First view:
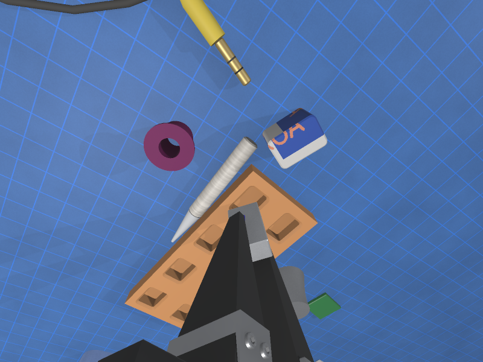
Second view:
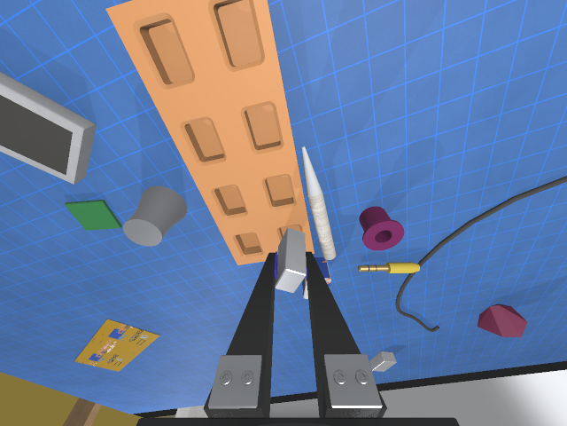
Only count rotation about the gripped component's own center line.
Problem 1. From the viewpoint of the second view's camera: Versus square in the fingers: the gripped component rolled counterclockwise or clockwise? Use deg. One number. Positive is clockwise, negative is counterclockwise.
22
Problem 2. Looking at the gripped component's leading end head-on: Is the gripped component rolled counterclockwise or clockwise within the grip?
Counterclockwise
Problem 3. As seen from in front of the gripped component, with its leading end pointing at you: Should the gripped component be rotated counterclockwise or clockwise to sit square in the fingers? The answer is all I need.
Clockwise
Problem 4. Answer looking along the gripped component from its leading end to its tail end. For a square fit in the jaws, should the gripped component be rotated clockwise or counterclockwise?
Clockwise
